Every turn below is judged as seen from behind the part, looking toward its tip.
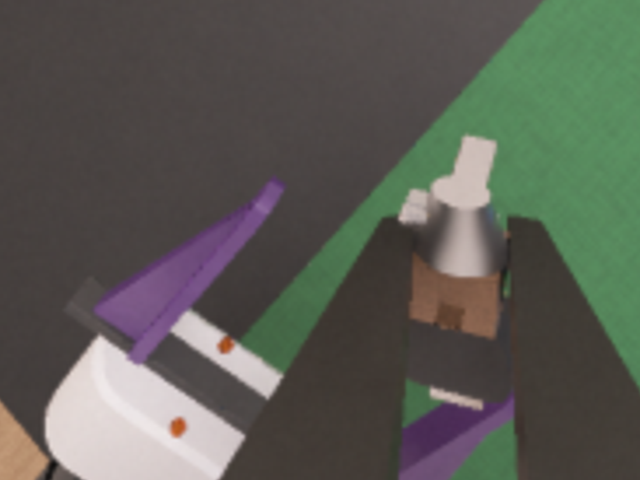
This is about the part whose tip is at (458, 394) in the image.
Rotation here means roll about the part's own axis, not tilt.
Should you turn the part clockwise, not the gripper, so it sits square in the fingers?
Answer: no

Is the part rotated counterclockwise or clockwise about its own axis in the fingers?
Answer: clockwise
